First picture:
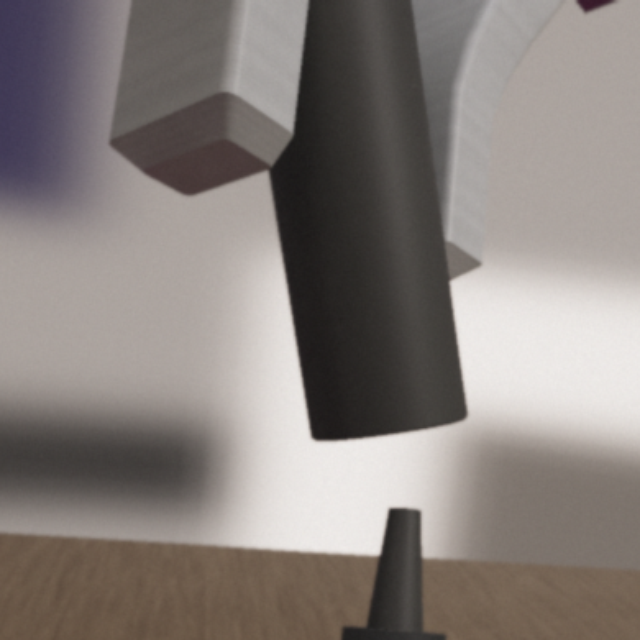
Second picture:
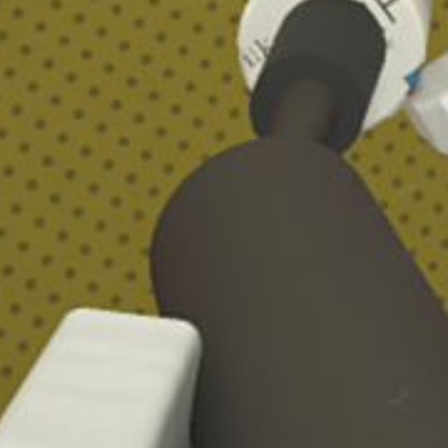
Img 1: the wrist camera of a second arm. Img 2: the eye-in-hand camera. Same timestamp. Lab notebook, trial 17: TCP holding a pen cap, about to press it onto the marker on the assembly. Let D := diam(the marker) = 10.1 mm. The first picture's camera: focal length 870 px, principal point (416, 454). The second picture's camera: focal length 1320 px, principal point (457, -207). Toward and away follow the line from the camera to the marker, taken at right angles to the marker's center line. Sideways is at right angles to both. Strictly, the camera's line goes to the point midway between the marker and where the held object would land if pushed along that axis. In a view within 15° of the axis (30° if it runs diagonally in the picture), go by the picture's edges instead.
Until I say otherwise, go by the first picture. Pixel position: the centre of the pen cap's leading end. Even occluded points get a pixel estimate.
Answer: (390, 429)
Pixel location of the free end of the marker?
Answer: (404, 509)
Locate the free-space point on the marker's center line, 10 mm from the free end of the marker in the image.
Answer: (413, 401)
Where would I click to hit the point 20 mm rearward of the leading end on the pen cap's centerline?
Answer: (357, 211)
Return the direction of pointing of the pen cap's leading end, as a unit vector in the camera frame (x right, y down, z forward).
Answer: [0.14, 0.98, 0.11]
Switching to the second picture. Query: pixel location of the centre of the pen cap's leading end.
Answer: (265, 244)
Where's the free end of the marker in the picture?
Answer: (286, 162)
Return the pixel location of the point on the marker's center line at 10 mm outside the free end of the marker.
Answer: (262, 224)
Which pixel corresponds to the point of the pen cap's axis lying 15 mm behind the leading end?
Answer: (320, 374)
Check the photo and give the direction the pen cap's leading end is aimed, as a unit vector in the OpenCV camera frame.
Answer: [-0.34, -0.15, 0.93]
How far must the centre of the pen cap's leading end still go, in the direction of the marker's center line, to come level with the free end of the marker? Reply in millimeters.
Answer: 7.5 mm
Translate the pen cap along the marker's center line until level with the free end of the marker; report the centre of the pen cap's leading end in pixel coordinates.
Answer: (282, 196)
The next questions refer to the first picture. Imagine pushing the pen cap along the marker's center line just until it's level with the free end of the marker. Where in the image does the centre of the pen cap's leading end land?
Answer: (383, 509)
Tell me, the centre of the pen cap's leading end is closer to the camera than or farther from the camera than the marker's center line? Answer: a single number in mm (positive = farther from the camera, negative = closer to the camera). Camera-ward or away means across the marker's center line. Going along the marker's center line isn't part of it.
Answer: +1.5
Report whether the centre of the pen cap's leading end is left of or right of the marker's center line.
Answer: left
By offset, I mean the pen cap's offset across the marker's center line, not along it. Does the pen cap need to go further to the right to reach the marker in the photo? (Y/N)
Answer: Y
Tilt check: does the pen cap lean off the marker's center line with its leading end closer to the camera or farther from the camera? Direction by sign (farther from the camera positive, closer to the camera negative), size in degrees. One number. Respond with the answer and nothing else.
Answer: +16.5
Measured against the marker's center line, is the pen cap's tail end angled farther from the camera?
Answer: no
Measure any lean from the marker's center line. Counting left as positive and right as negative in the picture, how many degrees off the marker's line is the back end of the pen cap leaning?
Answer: 13.2°
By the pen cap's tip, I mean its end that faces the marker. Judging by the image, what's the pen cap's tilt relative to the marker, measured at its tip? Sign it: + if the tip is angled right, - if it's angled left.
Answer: 13.2°
